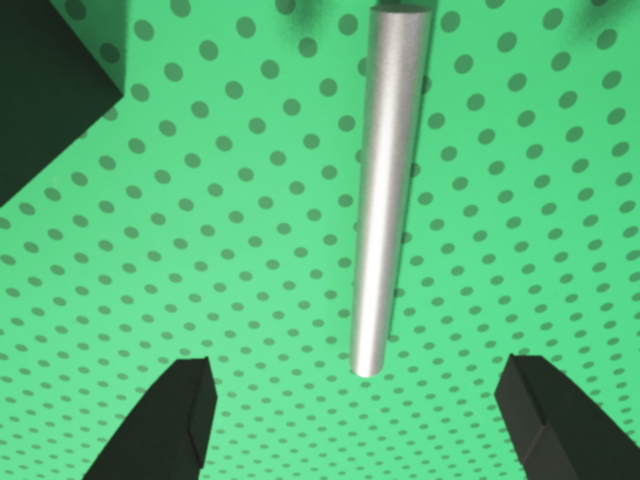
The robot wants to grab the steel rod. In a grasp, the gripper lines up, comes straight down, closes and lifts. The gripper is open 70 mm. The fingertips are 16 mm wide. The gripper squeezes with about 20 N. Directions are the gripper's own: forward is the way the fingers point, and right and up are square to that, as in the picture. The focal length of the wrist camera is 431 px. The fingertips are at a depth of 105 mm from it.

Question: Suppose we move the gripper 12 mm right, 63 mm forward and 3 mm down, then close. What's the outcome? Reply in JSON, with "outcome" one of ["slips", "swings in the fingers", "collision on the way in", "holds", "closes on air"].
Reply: {"outcome": "holds"}

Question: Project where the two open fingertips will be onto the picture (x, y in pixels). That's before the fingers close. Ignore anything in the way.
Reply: (280, 237) and (471, 235)
